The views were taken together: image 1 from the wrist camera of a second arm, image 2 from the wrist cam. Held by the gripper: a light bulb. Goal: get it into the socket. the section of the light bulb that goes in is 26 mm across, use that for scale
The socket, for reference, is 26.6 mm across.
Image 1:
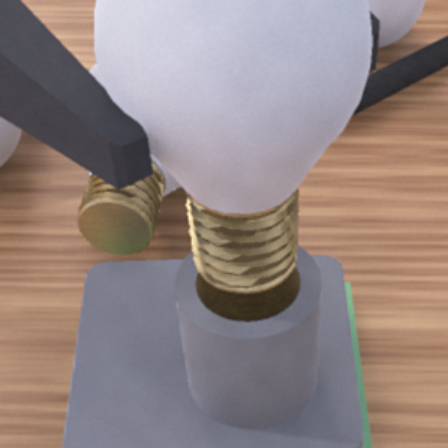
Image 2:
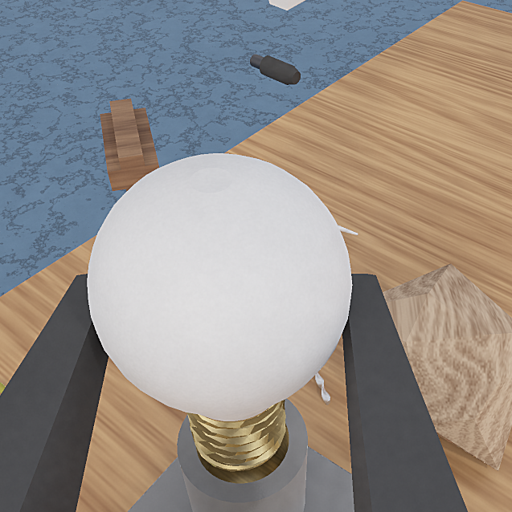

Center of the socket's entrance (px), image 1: (248, 282)
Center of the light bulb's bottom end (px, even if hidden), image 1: (246, 258)
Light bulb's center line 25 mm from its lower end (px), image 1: (241, 178)
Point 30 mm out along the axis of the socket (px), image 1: (243, 189)
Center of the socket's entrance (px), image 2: (242, 439)
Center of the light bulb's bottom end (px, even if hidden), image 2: (239, 429)
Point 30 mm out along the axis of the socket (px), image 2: (236, 378)
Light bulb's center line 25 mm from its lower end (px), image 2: (233, 376)
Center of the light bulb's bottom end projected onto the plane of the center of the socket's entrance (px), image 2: (240, 442)
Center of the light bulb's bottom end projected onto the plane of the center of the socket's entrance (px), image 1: (247, 278)

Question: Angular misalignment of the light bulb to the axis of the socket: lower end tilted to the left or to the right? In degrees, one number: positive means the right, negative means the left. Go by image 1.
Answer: 0

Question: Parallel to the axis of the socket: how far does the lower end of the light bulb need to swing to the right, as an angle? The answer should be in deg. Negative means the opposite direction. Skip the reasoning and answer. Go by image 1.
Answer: 0

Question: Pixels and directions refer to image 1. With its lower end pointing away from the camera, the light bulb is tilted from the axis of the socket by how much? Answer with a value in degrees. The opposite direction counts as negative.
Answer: 0

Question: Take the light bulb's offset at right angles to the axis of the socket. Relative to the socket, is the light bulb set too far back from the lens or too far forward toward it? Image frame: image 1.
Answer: Too far back from the lens, 1 mm.

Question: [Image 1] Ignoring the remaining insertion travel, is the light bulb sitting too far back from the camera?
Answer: Yes.

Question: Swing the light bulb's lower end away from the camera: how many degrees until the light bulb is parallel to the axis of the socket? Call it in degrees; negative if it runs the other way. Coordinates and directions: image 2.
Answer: 0

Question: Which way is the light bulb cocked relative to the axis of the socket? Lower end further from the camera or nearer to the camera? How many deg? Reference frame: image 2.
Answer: 0 degrees
